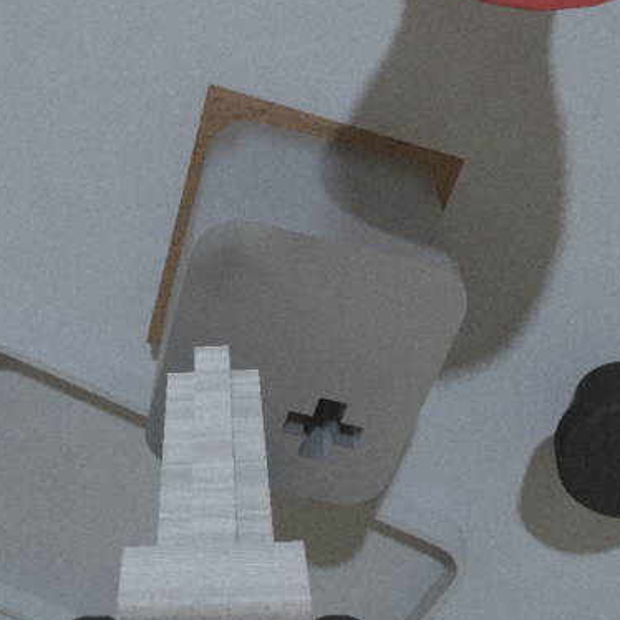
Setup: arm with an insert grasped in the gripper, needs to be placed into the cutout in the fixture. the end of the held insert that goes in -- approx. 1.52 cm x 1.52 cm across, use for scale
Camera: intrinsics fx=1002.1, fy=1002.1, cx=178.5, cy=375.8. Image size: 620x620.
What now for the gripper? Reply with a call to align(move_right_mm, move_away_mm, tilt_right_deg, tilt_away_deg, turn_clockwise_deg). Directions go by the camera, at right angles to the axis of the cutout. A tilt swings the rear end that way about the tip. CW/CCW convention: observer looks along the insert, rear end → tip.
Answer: align(19.9, 26.4, -4, 4, 16)
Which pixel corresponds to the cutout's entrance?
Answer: (322, 430)
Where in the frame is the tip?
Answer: (213, 385)
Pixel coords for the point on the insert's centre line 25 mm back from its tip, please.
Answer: (214, 474)
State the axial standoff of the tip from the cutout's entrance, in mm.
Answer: 22.0
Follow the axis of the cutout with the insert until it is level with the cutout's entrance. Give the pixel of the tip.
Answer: (220, 317)
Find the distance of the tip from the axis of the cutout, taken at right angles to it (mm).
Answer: 33.1
